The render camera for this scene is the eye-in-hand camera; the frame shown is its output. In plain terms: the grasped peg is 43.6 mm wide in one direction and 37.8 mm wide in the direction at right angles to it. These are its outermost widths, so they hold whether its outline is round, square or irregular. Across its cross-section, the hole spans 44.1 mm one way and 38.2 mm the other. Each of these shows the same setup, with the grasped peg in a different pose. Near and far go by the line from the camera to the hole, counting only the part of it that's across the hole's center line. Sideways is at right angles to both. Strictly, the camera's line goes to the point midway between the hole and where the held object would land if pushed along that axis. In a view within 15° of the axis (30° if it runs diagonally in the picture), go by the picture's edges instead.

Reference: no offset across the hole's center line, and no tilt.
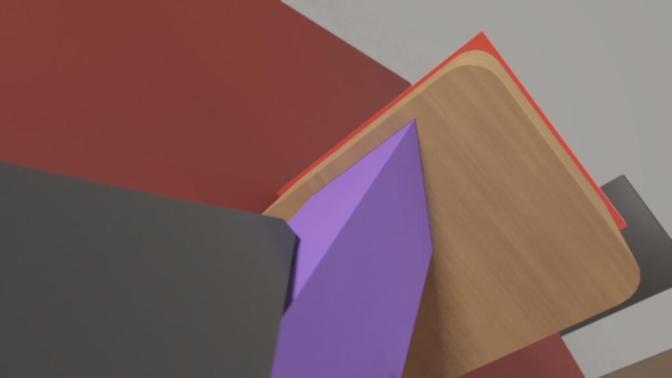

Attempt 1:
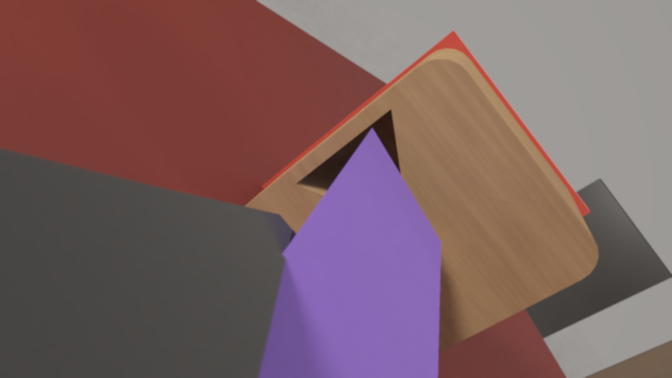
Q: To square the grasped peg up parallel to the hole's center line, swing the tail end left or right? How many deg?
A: Left, 2°

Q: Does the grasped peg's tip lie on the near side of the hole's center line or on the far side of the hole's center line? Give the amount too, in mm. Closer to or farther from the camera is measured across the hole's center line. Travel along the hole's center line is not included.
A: Far side, 2 mm
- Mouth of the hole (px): (364, 176)
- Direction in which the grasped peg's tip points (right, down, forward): [0.20, -0.31, 0.93]
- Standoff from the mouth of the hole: 10 mm

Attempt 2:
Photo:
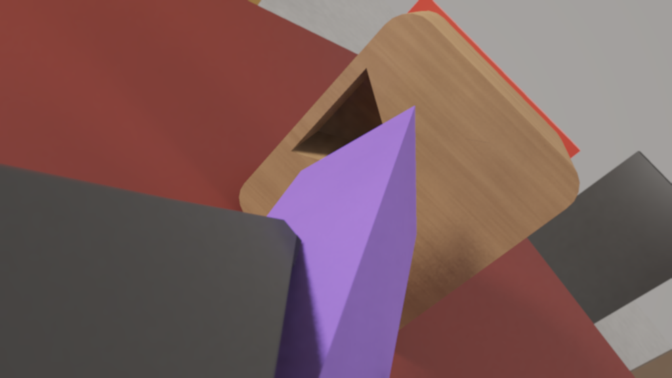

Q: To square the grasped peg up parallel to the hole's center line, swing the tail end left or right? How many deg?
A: Left, 3°

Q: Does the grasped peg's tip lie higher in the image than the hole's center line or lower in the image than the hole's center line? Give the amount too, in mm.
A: Lower, 5 mm
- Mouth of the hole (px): (351, 135)
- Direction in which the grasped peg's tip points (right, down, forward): [0.23, -0.43, 0.87]
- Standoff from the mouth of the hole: 26 mm

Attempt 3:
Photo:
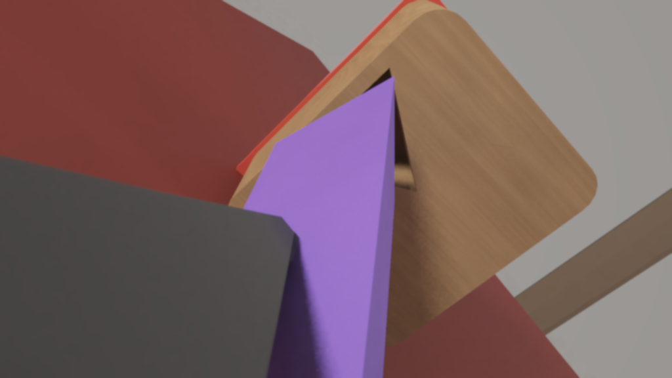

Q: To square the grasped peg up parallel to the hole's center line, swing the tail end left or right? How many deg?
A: Right, 6°

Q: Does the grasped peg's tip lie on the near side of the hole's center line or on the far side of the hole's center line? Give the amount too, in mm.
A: Near side, 3 mm
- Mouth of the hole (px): (366, 142)
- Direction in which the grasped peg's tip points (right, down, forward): [0.13, -0.55, 0.82]
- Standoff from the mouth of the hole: 10 mm

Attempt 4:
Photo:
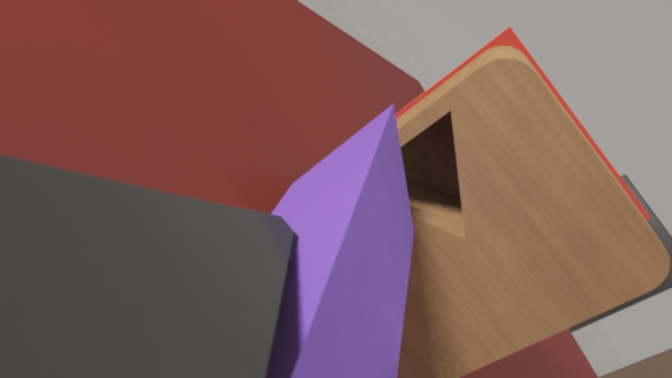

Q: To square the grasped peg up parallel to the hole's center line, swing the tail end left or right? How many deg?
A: Left, 6°
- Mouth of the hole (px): (419, 180)
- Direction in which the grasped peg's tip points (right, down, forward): [0.19, -0.40, 0.89]
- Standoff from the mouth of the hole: 8 mm

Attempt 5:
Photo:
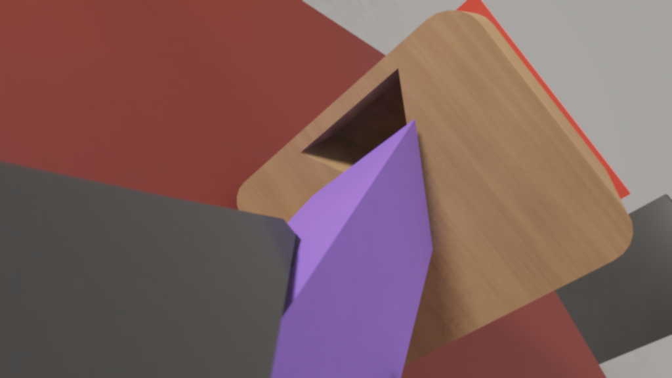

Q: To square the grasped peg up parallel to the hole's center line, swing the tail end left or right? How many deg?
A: Left, 4°

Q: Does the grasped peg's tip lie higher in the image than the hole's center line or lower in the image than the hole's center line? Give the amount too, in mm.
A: Lower, 14 mm
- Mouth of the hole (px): (370, 144)
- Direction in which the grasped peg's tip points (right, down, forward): [0.28, -0.34, 0.90]
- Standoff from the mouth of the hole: 2 mm

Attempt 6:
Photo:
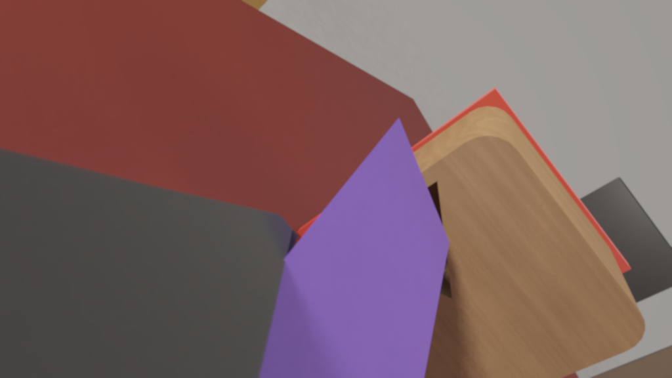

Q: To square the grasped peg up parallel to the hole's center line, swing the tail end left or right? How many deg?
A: Right, 1°

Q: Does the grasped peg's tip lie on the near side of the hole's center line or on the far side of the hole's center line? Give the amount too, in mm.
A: Near side, 18 mm
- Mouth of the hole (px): (407, 243)
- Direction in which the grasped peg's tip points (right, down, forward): [0.28, -0.34, 0.90]
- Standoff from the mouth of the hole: 7 mm

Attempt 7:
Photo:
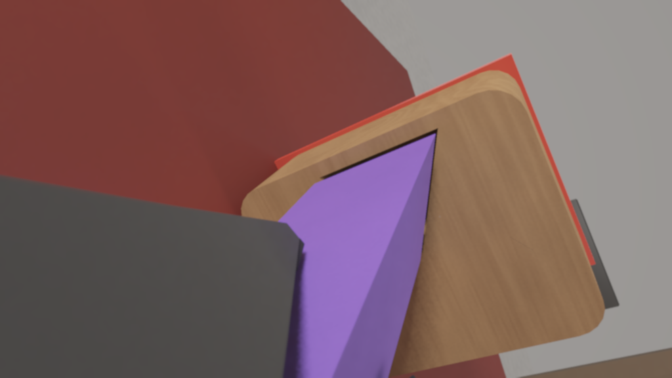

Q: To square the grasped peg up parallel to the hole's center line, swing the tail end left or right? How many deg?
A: 0°

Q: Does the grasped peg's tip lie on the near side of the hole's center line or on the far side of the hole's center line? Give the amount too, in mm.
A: 0 mm
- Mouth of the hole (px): (391, 188)
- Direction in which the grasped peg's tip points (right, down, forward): [0.28, -0.34, 0.90]
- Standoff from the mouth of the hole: 6 mm
